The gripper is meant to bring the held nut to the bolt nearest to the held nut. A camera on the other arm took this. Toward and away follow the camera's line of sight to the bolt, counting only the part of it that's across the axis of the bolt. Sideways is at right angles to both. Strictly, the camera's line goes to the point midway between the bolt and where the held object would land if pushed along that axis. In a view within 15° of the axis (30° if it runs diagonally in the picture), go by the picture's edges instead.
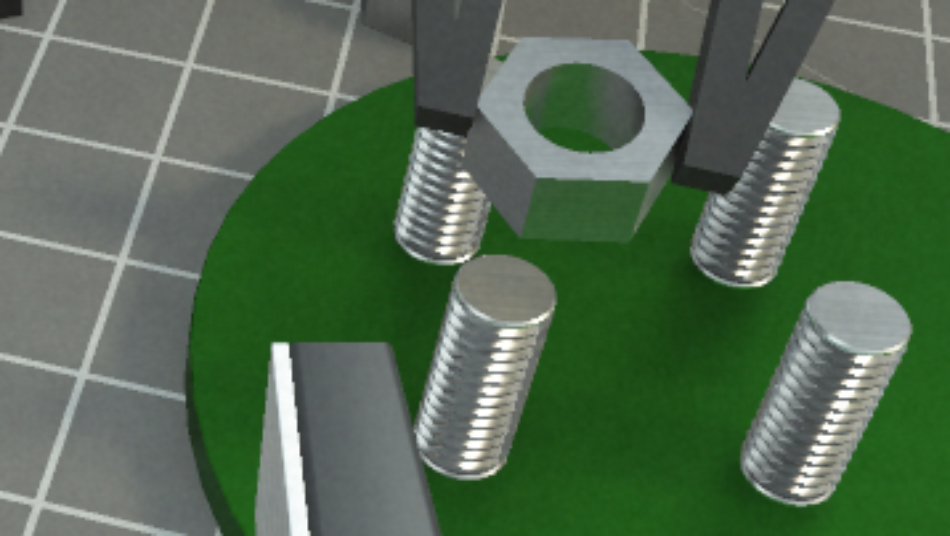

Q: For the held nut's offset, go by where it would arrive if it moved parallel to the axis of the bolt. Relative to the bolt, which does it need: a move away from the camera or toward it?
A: away
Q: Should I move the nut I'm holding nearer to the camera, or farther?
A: I should move it farther.
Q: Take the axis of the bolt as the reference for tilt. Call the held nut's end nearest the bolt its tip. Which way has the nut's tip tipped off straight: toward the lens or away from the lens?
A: Away from the lens, by 9°.
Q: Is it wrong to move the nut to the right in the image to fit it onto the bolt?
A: Yes
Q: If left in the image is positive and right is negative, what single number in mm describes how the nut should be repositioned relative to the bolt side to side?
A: +2.1 mm
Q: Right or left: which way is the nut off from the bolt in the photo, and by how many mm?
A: Right, 2.1 mm
